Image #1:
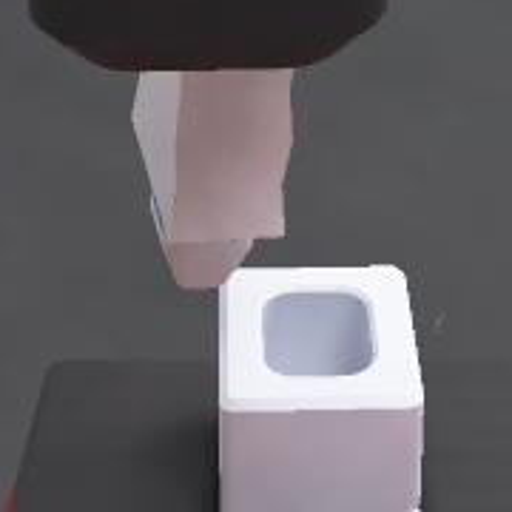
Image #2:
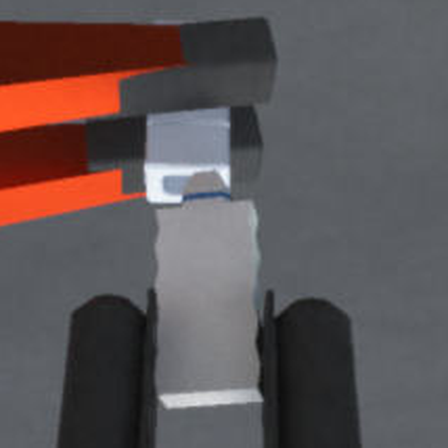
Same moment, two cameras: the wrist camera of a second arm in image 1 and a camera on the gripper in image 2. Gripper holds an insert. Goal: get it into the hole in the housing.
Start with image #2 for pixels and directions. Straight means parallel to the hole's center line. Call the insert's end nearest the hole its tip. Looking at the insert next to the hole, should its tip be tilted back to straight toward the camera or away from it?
Its tip should be tilted back away from the camera.
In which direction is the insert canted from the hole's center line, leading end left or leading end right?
left
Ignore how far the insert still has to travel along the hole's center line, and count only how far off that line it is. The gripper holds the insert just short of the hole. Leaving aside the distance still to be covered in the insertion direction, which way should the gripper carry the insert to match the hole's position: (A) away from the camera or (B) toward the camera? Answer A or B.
A
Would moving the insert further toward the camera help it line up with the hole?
No
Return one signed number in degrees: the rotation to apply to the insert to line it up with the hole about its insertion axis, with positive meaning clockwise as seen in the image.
11
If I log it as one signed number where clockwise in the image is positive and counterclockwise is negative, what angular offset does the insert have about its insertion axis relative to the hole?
-11°
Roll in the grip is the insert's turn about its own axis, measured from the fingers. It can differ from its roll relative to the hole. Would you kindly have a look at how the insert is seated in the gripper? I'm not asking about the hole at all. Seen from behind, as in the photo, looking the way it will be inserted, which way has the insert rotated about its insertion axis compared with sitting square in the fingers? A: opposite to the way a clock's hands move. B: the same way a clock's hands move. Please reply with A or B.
A
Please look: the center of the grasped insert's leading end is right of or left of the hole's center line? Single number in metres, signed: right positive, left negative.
0.0023
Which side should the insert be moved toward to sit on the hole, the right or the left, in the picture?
left
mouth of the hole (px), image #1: (316,328)
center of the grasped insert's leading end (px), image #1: (197,269)
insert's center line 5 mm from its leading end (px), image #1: (204,175)
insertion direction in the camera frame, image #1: [-0.01, 0.93, 0.37]
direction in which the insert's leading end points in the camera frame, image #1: [-0.08, 0.94, 0.33]
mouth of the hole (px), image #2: (187,186)
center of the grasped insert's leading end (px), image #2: (206,175)
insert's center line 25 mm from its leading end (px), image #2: (211,389)
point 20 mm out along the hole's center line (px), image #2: (182,341)
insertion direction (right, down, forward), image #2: [0.02, -0.75, 0.66]
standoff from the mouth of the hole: 0.0017 m
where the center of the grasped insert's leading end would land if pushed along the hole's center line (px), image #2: (206,163)
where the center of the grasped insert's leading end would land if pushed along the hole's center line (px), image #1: (198,300)
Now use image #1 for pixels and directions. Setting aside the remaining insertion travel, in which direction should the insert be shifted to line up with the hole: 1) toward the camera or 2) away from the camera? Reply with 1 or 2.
1
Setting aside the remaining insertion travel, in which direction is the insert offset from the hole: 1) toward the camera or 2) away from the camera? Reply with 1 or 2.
2
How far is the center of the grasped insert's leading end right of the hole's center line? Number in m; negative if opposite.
-0.0055
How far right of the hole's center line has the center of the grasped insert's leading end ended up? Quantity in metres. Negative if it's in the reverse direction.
-0.0055
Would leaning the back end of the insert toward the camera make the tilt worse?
No
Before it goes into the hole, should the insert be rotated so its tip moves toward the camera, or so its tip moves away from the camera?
It should be rotated so its tip moves away from the camera.
